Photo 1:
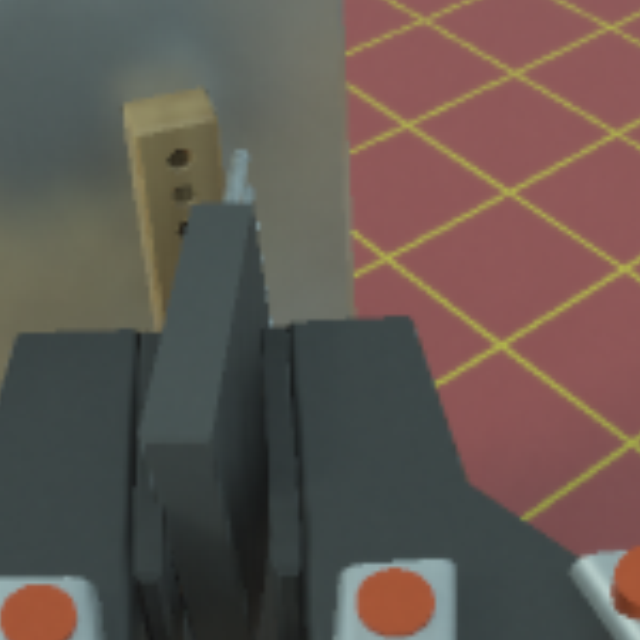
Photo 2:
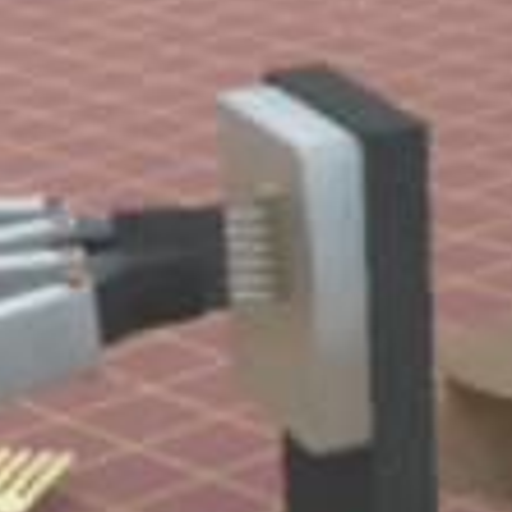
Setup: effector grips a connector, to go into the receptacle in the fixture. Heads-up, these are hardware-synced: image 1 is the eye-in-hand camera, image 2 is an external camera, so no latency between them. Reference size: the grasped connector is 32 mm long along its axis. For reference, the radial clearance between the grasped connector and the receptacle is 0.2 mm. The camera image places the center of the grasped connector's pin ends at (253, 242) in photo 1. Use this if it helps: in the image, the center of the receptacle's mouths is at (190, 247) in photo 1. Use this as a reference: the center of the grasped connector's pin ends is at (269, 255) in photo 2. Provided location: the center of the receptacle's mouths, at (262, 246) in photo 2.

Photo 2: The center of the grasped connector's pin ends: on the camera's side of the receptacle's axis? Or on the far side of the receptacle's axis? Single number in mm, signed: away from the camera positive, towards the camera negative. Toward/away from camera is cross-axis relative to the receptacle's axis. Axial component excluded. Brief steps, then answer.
Photo 2: tip at (269, 255), receptacle at (262, 246)
Photo 1: tip at (253, 242), receptacle at (190, 247)
Let g be the gap along the axis, d the offset away from photo 2's camera, and s the offset downward in photo 2
s ≈ 2.1 mm
In photo 2 it looks -1.1 mm out along the axis: 0.94 g + 0.34 d = -1.1
In photo 1 it looks 5.0 mm across the axis (right is positive): -0.99 d + 0.16 s = 5.0
Solving: g = 0.5 mm, d = -4.7 mm
So: -4.7

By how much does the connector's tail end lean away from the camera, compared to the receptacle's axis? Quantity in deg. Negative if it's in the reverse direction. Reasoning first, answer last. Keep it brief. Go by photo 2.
If it were straight, the connector would be seen about 70° from end-on
It's seen about 90° from end-on
Its tail end leans 90 - 70 = 20° away from the camera, so its tip points towards the camera
So: 20

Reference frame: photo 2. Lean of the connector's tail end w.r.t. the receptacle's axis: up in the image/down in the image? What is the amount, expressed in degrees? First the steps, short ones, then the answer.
Tip at (269, 255)
10 mm back along its center line: (221, 257)
If it were straight, that would be at (225, 262)
The difference has a component of 5.8 px up in the image
At about 4.81 px/mm, that's 5.8 / 4.81 = 1.2 mm
Its tail end leans asin(1.2 / 10) = 7° that way, so its tip points down in the image
So: 7° up

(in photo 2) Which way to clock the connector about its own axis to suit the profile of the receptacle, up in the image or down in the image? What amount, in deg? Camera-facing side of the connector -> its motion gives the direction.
3° down
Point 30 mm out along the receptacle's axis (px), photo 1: (295, 516)
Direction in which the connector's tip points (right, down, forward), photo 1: [0.04, -0.54, 0.84]
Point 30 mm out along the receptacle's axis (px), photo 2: (128, 268)
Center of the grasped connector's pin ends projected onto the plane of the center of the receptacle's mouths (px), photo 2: (272, 254)
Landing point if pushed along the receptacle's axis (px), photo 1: (251, 238)
